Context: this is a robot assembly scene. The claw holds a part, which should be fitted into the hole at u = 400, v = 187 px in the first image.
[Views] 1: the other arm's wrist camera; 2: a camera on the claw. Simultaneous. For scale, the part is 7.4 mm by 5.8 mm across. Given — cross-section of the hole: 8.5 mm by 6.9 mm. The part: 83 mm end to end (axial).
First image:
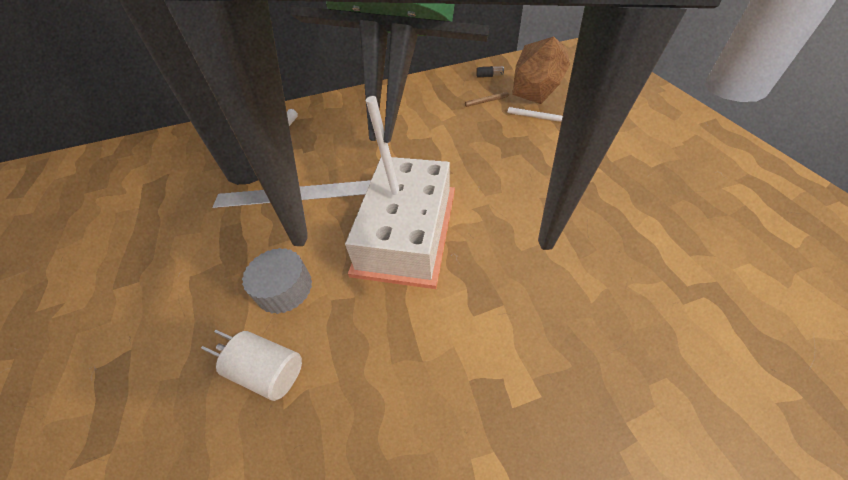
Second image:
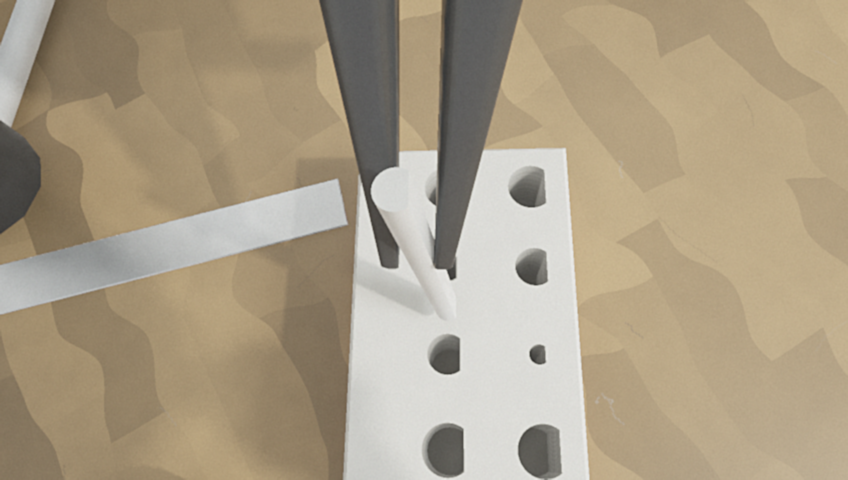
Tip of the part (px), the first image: (395, 191)
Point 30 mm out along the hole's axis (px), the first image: (396, 159)
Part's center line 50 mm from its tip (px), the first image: (382, 141)
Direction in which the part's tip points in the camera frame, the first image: [0.13, 0.63, 0.76]
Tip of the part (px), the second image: (448, 308)
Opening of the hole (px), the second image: (447, 267)
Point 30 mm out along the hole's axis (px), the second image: (444, 233)
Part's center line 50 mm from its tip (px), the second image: (423, 253)
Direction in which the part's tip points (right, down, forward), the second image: [0.14, 0.32, 0.94]
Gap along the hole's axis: 8.5 mm
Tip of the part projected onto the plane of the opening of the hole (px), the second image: (449, 314)
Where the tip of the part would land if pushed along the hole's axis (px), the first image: (397, 199)
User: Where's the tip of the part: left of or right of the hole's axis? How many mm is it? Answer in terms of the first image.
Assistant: Left, 4.4 mm
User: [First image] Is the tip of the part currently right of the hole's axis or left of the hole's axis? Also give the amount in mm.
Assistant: Left, 4.4 mm
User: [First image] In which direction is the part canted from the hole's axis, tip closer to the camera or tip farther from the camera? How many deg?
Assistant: Closer, 1.2°
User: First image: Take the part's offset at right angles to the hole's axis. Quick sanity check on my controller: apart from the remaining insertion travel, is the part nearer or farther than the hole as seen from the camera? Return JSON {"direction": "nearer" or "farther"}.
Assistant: {"direction": "nearer"}
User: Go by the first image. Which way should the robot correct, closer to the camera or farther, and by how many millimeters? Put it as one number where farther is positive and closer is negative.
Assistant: +13.8 mm
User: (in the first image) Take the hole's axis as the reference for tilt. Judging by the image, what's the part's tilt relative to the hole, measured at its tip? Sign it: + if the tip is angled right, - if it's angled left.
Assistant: 4.2°
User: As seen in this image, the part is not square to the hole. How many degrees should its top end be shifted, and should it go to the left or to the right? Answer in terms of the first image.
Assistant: 4.2 degrees, to the right
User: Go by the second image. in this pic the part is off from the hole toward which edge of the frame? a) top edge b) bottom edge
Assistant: b
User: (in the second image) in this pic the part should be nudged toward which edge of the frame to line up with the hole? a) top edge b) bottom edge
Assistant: a
